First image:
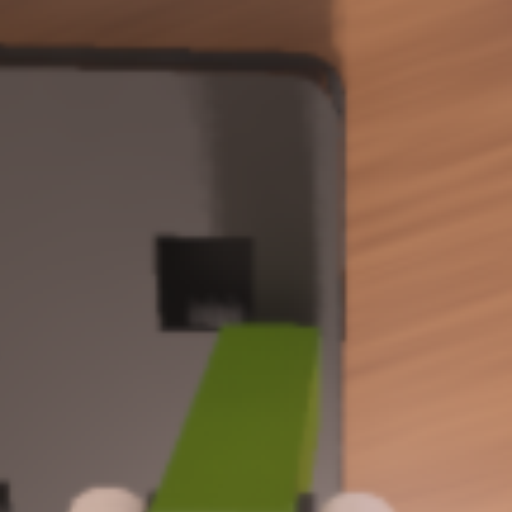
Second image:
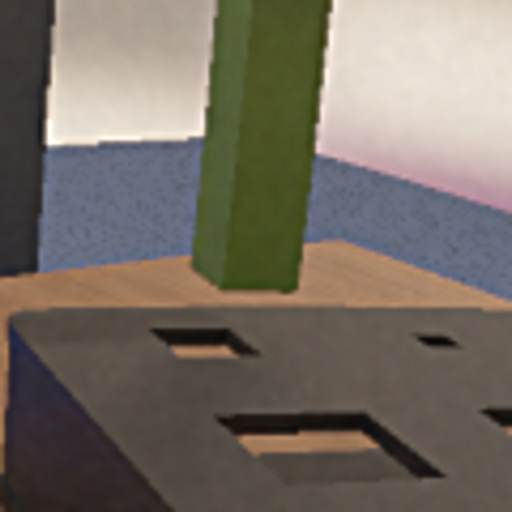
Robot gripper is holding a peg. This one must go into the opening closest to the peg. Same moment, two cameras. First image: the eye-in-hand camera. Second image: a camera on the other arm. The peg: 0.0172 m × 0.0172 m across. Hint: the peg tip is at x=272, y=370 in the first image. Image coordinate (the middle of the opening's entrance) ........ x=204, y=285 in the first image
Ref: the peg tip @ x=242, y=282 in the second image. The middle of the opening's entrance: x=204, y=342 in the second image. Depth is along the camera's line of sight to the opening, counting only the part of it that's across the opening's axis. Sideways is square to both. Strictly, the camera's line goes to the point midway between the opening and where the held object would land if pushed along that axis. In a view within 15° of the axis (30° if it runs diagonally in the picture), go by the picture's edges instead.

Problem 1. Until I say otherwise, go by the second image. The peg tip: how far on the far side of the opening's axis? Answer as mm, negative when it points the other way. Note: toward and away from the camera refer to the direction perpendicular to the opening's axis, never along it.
17
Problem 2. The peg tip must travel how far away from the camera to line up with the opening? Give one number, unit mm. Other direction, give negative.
-17
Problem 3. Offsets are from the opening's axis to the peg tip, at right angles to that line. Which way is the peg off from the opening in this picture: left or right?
right
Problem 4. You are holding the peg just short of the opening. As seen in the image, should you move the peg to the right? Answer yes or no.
No
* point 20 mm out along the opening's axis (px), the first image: x=189, y=316
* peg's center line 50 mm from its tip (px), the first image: x=245, y=482
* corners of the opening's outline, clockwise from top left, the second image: x=148, y=329, x=227, y=327, x=263, y=355, x=180, y=357
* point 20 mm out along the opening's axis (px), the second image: x=215, y=245
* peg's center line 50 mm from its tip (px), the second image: x=268, y=46
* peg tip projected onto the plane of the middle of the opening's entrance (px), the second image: x=238, y=322
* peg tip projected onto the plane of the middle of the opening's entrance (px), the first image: x=276, y=355
